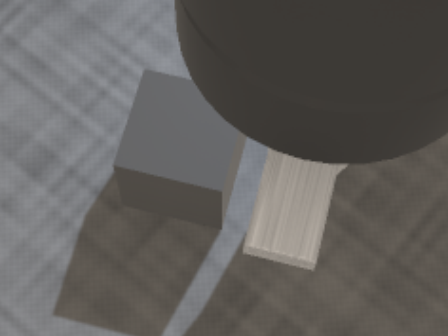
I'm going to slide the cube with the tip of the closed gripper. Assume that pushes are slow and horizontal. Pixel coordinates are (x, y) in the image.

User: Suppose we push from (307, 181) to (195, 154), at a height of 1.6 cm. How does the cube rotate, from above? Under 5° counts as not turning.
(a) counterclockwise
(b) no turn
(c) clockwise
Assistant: b
